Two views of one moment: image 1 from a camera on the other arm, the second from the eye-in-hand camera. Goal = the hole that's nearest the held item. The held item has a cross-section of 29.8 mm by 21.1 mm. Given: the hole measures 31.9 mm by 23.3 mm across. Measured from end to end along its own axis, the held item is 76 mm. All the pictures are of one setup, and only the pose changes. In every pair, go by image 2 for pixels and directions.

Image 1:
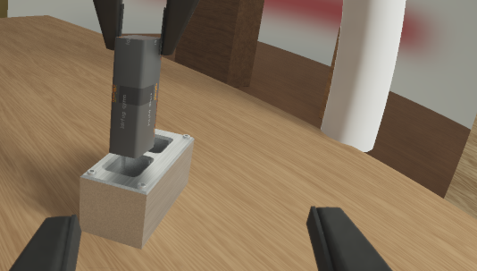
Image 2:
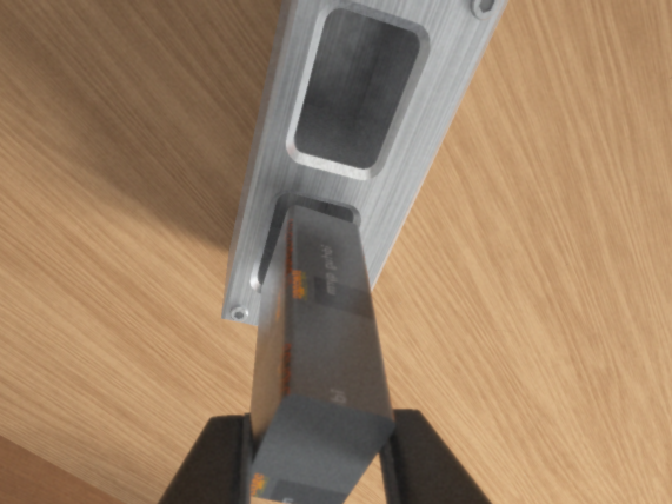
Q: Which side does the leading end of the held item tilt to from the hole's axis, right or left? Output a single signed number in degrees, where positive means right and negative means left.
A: 1.1
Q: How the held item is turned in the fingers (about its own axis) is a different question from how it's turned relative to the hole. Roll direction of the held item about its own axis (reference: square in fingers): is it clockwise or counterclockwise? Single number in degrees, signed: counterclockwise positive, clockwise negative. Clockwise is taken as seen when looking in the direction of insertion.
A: -20.7
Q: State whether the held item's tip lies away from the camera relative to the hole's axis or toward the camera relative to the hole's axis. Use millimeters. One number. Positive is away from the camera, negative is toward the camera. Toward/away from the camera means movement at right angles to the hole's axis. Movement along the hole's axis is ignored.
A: -2
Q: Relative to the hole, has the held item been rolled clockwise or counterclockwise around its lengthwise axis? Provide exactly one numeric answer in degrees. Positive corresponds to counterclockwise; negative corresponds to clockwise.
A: -2.7
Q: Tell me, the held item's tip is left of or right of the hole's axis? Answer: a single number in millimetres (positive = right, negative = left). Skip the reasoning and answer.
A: 1
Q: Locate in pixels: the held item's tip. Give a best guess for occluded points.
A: (308, 262)

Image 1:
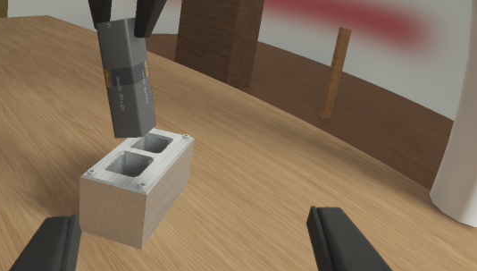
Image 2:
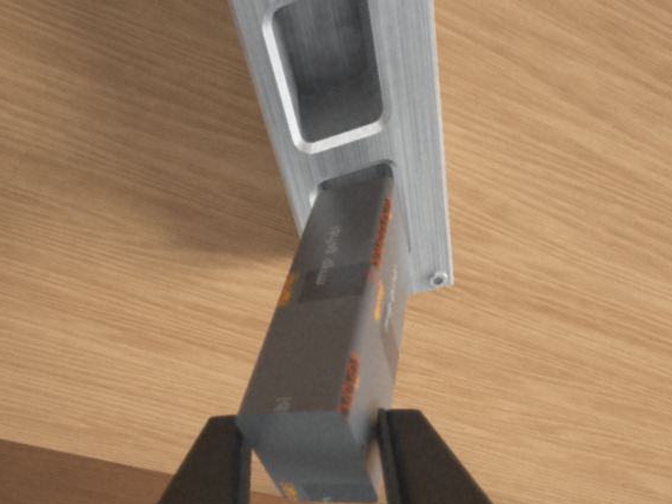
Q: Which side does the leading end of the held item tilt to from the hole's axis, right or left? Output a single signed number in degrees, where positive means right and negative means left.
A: 14.2
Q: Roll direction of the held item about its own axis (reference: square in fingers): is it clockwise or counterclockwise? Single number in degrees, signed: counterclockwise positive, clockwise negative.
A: 17.4
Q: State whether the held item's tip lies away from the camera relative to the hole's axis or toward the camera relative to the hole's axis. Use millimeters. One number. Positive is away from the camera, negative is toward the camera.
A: -9
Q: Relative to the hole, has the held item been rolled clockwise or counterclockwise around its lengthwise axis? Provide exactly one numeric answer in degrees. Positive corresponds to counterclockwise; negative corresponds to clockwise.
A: 2.7
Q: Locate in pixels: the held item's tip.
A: (365, 235)

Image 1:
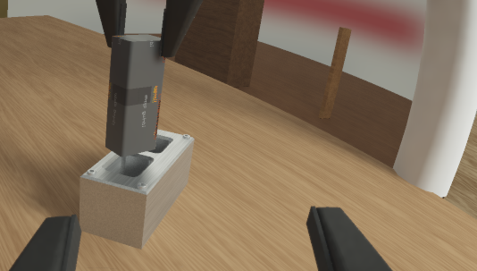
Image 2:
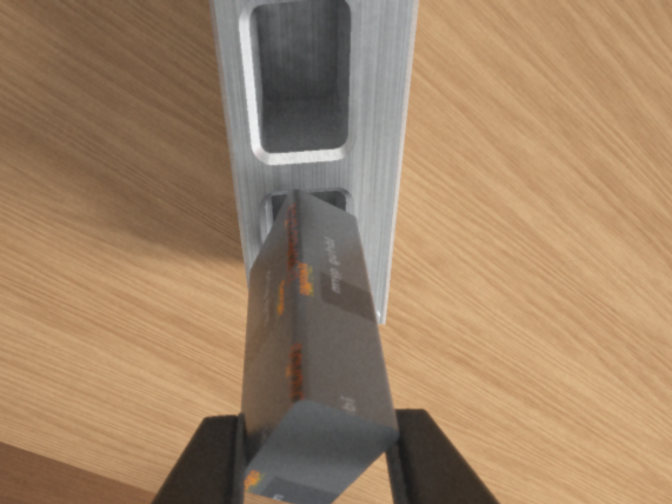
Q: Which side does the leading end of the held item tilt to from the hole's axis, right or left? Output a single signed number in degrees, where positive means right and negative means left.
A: 0.0
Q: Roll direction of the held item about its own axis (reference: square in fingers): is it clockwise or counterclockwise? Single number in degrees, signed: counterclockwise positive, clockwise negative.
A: -28.7
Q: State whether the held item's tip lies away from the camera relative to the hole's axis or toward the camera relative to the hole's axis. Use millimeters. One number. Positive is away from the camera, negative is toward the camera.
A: -5
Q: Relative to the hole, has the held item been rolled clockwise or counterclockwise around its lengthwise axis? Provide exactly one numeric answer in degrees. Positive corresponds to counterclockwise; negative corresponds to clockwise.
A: -29.6
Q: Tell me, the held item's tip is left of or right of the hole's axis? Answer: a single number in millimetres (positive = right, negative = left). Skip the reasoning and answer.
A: -2
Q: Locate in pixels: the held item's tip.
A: (301, 248)
